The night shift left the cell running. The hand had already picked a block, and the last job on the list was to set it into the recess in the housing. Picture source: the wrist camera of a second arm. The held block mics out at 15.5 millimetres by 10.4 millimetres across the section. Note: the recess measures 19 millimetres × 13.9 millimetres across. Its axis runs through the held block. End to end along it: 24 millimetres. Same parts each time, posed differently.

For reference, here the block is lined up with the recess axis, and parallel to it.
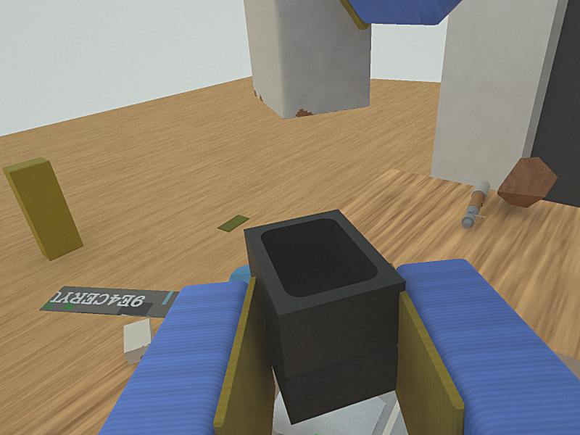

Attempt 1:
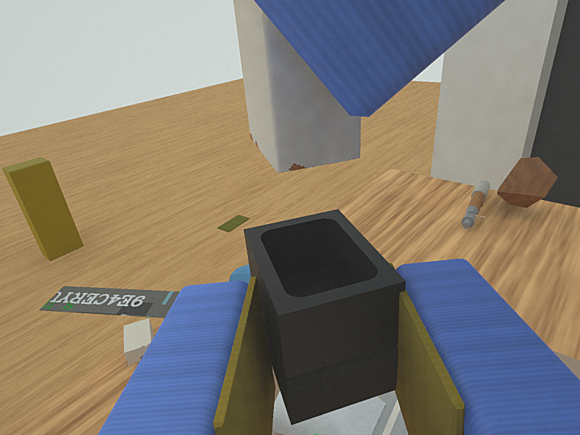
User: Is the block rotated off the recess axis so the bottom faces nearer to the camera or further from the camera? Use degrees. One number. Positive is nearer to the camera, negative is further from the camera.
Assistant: 0
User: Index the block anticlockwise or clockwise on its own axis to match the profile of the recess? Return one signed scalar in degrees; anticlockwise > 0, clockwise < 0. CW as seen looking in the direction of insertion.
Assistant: 0
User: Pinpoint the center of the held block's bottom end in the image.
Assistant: [300, 146]

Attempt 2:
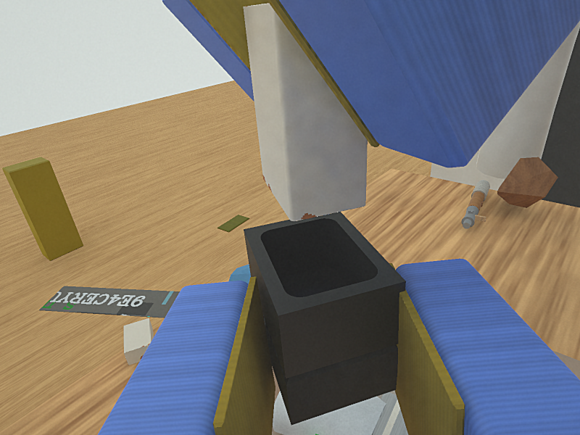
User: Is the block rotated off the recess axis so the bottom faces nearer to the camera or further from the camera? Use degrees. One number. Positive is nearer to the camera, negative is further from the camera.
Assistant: 0
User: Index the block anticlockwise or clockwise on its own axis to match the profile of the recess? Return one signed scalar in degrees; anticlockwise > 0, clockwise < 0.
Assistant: 0
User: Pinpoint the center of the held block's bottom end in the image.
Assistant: [309, 190]

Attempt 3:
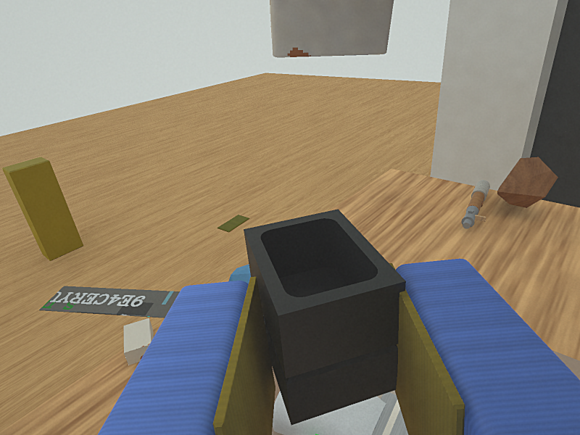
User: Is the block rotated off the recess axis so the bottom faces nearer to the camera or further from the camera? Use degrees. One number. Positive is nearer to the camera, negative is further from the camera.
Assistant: -10
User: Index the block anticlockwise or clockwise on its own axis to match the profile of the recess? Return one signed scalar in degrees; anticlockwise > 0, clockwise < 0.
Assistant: 14
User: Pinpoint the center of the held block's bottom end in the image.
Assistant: [320, 34]

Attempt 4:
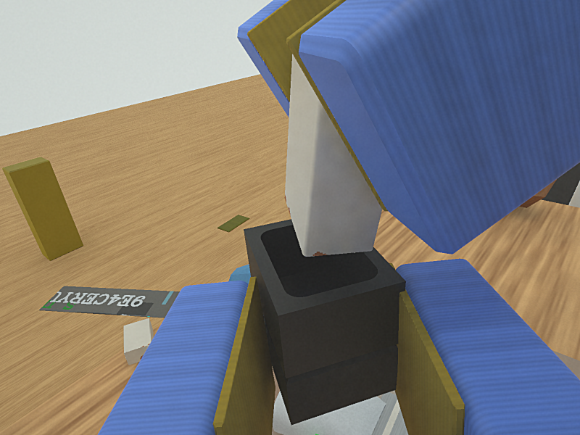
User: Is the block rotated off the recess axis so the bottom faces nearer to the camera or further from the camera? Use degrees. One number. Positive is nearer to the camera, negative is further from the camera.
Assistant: -7
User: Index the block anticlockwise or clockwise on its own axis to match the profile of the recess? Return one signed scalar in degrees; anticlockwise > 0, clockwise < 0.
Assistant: 6
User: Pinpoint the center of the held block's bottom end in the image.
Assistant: [325, 221]

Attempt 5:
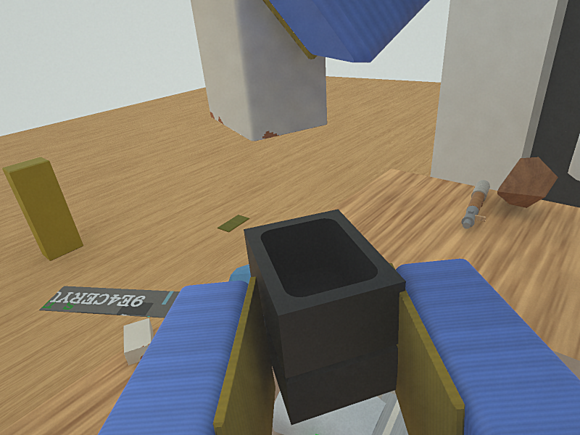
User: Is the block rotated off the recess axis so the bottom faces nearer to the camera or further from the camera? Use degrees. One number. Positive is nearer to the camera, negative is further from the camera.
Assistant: 0
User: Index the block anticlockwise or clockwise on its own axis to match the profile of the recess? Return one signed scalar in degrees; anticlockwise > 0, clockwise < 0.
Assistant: -11
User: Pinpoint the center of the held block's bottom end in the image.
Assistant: [264, 120]

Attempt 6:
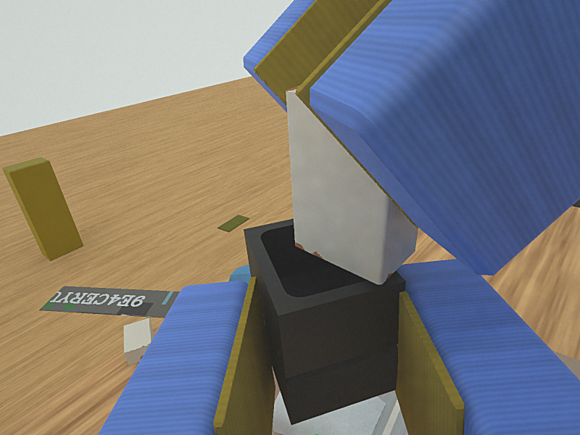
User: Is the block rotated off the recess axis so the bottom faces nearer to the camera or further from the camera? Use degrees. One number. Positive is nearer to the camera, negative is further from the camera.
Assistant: -2
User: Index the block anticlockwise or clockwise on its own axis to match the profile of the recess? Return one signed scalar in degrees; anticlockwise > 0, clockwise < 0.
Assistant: -31
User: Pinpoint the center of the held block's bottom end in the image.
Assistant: [353, 247]

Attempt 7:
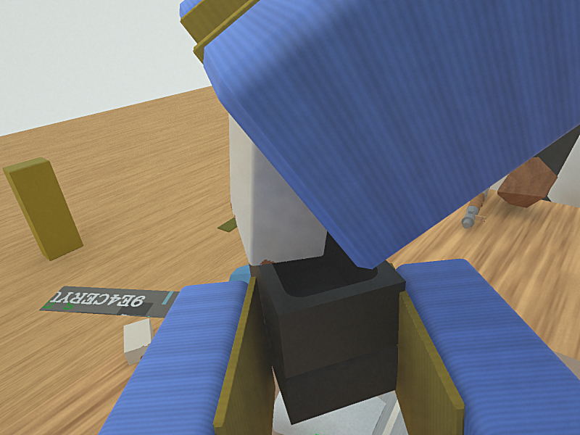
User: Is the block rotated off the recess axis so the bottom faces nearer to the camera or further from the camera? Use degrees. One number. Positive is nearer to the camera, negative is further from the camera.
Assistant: -6
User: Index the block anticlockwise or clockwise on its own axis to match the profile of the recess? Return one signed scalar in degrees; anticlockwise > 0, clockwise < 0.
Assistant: 0
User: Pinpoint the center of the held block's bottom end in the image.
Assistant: [273, 227]
